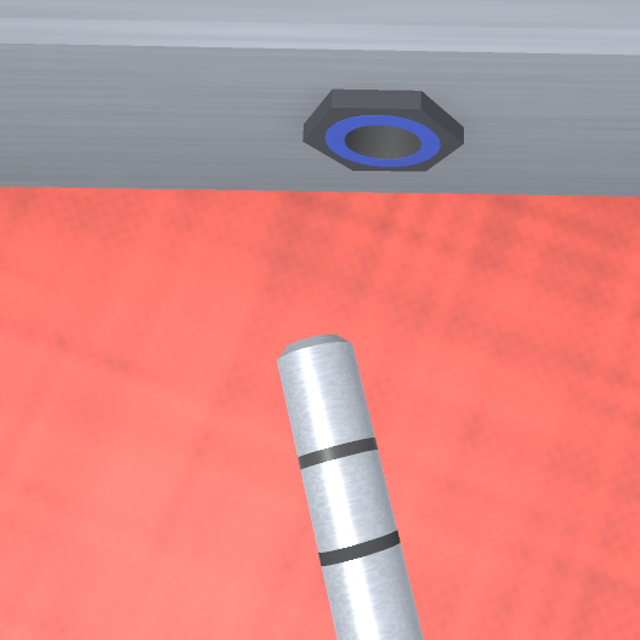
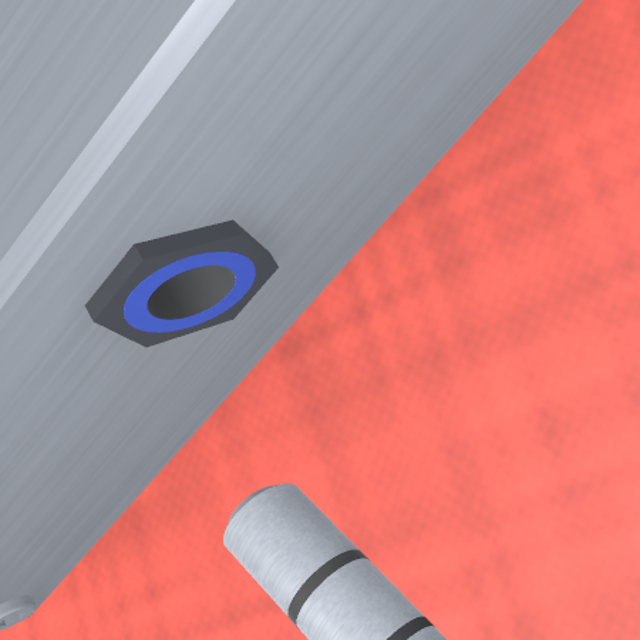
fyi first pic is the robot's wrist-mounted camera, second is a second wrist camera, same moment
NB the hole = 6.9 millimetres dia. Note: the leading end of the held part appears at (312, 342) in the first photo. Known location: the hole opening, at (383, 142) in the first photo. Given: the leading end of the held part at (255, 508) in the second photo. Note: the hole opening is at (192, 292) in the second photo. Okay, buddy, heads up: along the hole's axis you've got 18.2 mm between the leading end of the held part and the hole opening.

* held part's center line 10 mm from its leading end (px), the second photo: (335, 593)
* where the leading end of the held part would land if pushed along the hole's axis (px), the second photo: (158, 333)
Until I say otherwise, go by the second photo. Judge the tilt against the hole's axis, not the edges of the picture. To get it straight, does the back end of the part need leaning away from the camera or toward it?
Away from the camera
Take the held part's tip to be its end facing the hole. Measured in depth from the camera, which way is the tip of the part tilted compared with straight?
Away from the camera
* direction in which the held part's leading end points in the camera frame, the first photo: [-0.26, -0.95, 0.20]
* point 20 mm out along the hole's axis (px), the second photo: (305, 487)
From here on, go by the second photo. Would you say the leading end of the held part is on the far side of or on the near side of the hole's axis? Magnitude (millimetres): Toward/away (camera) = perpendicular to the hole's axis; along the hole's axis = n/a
3.8 mm to the far side
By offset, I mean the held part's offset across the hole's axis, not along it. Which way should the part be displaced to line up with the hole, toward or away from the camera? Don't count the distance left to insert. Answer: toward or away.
toward
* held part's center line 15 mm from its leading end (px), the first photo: (353, 521)
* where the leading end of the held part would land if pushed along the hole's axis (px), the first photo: (323, 142)
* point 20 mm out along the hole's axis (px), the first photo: (375, 364)
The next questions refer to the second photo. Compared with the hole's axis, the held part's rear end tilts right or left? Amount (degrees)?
11° right
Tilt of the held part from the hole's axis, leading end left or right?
left
